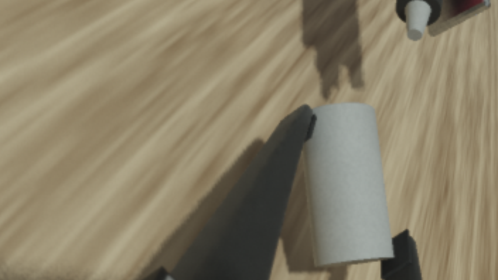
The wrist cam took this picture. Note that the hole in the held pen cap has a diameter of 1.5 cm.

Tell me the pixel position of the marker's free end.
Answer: (414, 35)
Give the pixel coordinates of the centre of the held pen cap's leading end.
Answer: (336, 113)
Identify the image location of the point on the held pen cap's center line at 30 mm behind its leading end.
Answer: (351, 237)
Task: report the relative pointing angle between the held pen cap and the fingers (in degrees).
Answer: 58.2°
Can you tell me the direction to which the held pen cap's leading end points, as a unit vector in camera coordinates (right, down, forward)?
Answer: [-0.13, -0.98, 0.16]
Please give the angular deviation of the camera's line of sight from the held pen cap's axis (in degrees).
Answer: 75.0°
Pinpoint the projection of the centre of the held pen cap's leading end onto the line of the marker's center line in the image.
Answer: (402, 119)
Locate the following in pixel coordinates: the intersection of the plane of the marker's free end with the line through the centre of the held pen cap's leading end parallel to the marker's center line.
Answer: (355, 29)
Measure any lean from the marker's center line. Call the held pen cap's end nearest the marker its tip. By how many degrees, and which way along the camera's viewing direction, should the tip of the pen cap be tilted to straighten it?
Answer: 25.1° away from the camera
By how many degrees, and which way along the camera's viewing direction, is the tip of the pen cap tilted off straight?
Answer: 25.1° toward the camera
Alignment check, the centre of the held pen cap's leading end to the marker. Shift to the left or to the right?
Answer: Right
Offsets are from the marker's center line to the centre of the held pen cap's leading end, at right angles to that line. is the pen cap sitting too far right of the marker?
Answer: no
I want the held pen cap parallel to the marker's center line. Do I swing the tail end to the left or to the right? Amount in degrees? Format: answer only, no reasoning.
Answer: Left, 16.9°
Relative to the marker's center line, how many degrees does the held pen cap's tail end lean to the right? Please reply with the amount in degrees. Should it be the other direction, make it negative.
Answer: 16.9
